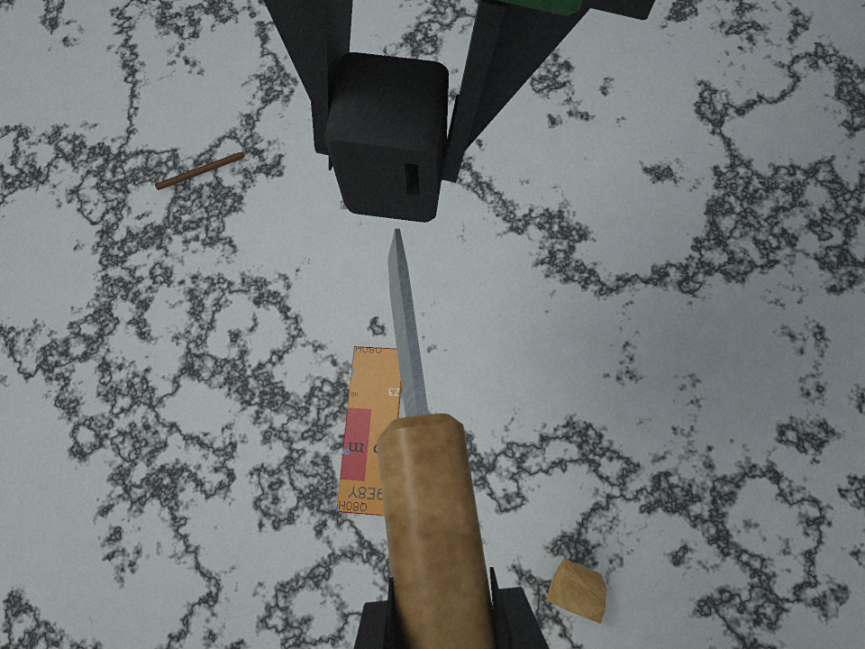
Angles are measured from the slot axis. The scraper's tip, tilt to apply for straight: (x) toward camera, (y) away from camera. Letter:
x
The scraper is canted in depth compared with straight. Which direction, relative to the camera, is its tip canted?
Away from the camera
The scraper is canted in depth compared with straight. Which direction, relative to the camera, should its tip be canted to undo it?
Toward the camera
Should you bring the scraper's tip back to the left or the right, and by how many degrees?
The right, 16°
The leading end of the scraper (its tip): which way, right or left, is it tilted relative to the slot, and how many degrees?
Left, 16°
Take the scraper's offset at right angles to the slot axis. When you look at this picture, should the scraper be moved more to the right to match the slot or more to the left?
right
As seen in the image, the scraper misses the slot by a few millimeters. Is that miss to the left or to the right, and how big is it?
To the left, 2 mm
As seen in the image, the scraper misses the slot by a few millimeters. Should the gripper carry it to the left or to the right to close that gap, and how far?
To the right, 2 mm
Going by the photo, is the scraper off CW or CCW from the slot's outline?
It's off 11° CW.
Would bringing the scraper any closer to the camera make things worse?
Yes
